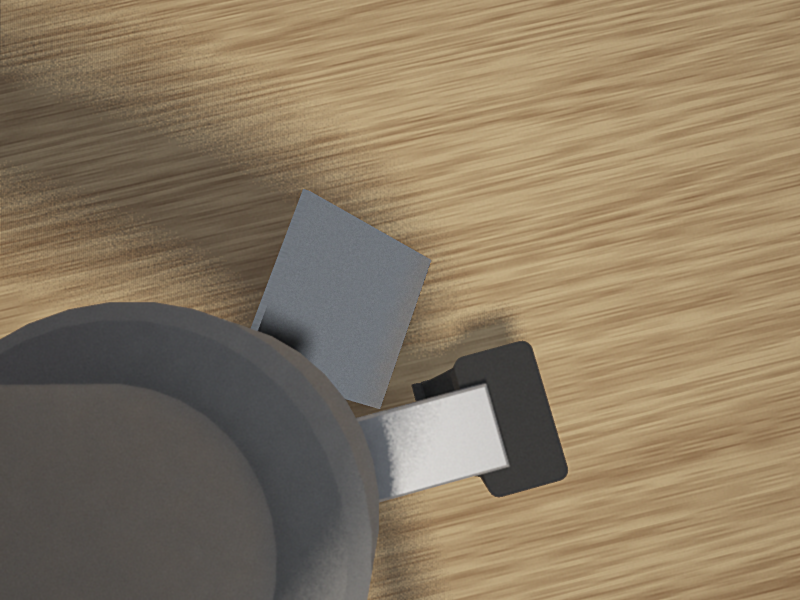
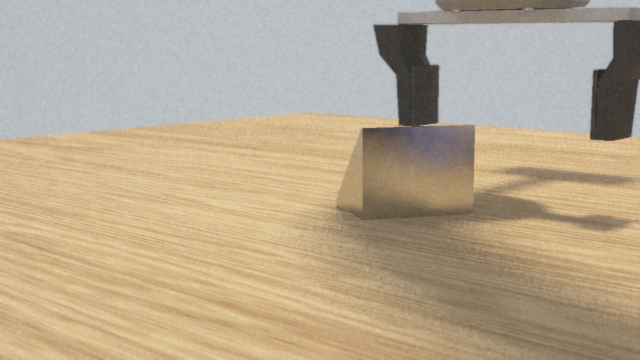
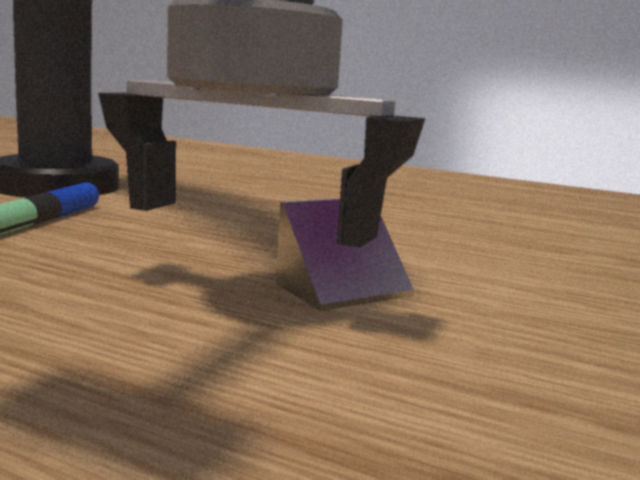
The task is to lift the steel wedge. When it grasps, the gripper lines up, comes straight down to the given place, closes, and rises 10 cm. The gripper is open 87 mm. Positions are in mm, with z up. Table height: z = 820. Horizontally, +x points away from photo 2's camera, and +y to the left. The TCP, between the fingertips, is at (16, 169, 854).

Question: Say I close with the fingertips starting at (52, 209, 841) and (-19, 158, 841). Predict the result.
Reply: It slips out as the fingers close.
